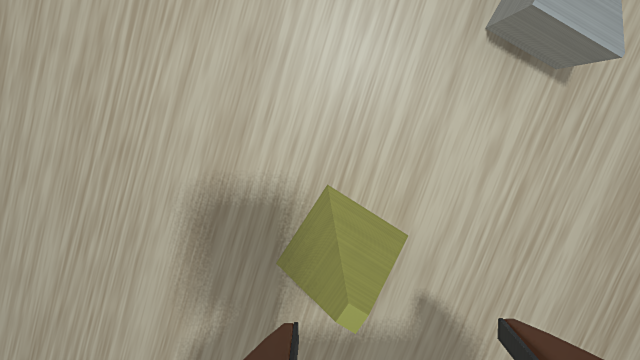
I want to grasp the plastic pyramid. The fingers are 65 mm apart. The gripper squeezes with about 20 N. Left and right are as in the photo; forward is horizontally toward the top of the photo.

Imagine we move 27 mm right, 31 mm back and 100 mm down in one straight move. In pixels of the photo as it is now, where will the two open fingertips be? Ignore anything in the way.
[355, 289] and [467, 287]

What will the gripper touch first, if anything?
The plastic pyramid

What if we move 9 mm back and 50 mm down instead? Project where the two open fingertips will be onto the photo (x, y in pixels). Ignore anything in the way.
[304, 290] and [448, 287]

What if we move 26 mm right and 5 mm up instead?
[379, 340] and [586, 336]
